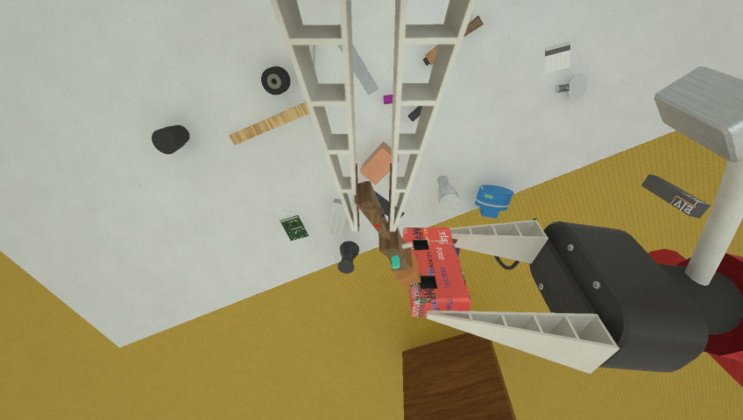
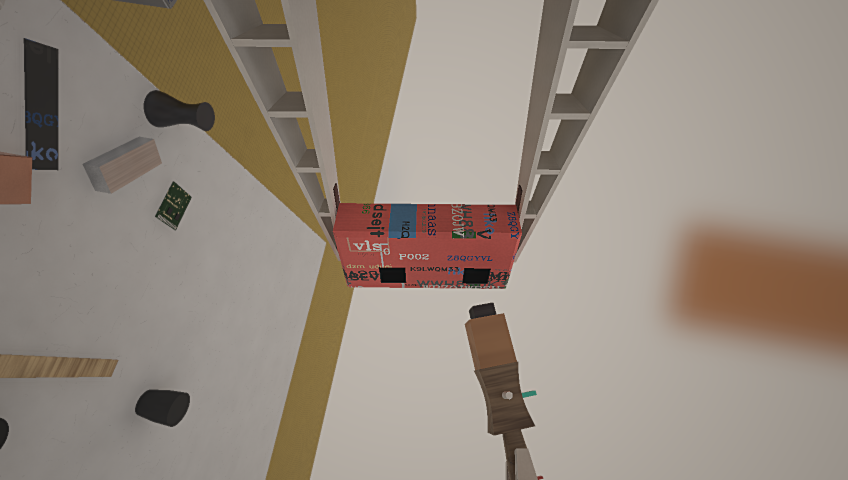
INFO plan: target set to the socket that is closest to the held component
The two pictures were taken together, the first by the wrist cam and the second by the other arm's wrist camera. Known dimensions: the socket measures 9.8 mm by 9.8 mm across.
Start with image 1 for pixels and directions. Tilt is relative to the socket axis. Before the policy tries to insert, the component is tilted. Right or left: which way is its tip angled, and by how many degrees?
Right, 17.2 degrees
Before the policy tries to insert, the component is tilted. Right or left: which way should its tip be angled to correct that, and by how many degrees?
Left, 17.2 degrees
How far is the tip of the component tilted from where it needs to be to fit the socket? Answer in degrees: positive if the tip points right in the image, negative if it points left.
+17.2°
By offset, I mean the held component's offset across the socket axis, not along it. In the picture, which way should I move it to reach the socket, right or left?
right
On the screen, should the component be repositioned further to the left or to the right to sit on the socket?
It should be repositioned further to the right.
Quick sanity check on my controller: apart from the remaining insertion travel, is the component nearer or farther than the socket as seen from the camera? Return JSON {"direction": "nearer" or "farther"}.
{"direction": "nearer"}
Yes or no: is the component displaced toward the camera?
Yes
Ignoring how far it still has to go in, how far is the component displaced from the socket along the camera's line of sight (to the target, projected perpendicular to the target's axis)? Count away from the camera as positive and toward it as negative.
-5 mm
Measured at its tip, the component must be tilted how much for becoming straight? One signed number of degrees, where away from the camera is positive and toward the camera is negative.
-16.6°
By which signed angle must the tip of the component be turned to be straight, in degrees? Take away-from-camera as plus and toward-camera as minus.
-16.6°
